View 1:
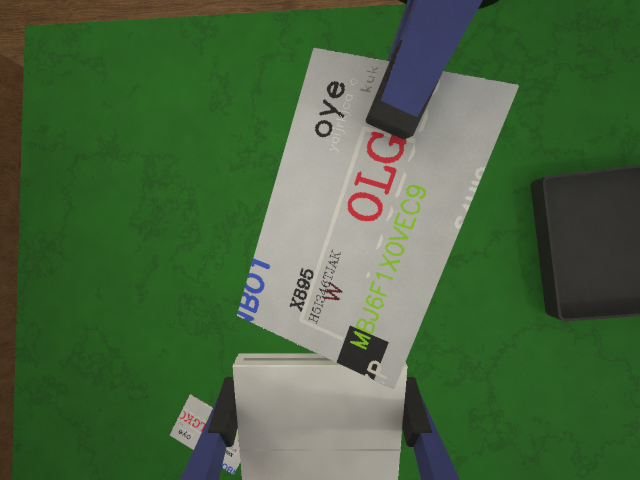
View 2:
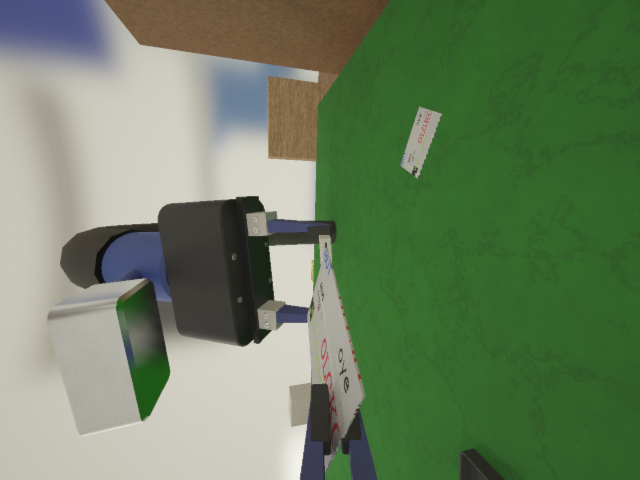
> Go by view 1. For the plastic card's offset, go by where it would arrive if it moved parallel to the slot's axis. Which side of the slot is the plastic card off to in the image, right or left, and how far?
Left, 3 mm
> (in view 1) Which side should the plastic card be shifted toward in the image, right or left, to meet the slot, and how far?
Right, 3 mm
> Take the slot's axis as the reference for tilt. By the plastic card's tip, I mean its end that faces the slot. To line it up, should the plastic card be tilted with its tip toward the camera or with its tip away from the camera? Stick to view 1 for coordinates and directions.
Tilt it 3° with its tip away from the camera.
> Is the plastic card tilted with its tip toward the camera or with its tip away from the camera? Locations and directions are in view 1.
It's tilted 3° with its tip toward the camera.
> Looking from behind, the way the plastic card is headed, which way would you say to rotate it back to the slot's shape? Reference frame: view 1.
Counterclockwise.
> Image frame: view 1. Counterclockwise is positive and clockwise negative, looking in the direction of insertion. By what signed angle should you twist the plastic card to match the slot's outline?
+16°
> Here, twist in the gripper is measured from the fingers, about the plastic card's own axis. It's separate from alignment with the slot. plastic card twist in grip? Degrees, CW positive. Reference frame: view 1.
+16°
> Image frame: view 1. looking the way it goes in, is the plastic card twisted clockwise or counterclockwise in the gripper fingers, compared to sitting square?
clockwise
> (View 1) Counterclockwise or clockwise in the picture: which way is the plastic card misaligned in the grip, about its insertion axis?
clockwise
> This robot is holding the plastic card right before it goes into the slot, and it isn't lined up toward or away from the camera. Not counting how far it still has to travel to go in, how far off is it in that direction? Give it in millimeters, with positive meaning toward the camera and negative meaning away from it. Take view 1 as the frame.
+8 mm
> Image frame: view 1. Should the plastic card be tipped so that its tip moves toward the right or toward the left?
Its tip should move toward the right.
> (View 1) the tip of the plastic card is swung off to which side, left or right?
left
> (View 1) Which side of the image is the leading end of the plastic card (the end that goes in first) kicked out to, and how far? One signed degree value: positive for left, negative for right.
18°
